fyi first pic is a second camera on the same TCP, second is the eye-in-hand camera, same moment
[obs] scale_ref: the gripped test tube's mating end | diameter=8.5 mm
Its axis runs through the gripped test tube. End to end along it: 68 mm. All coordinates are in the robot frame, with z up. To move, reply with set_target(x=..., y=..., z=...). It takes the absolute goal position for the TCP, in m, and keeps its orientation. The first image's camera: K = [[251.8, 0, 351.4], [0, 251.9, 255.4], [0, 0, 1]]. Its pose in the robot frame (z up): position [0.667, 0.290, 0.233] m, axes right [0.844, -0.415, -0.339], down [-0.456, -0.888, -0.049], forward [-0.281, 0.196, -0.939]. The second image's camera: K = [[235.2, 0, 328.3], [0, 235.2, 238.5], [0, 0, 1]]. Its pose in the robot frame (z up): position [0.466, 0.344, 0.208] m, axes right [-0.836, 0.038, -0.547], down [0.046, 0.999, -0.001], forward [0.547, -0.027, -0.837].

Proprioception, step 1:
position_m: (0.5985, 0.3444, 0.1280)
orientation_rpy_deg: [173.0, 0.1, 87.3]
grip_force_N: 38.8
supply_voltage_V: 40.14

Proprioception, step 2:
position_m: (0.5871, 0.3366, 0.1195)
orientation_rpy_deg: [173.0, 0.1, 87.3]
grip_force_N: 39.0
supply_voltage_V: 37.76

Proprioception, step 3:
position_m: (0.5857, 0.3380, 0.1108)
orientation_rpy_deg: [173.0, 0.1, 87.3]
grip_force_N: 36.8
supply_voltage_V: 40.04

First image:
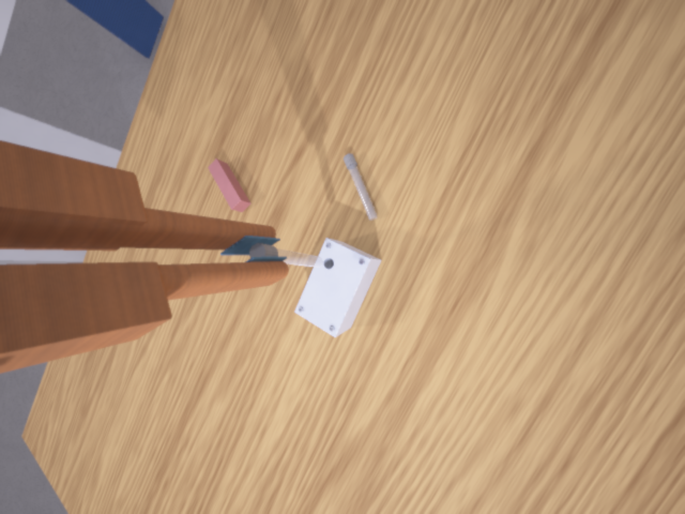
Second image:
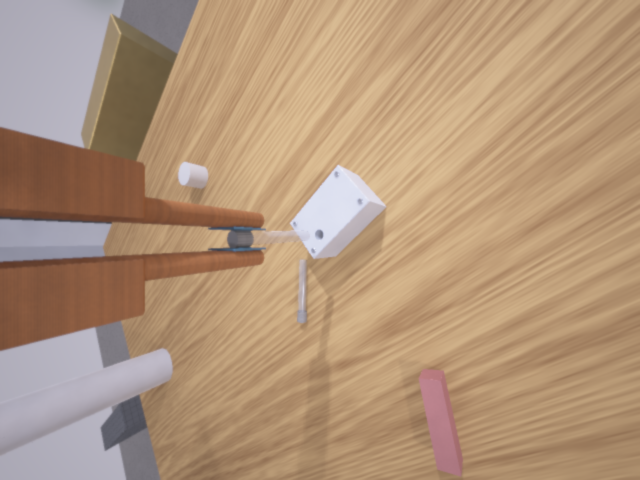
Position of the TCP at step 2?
(0.5871, 0.3366, 0.1195)

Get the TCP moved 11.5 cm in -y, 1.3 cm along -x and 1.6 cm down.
set_target(x=0.5727, y=0.2230, z=0.0948)

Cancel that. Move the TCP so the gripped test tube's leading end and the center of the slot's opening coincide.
set_target(x=0.5856, y=0.3372, z=0.0927)

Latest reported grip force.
36.8 N
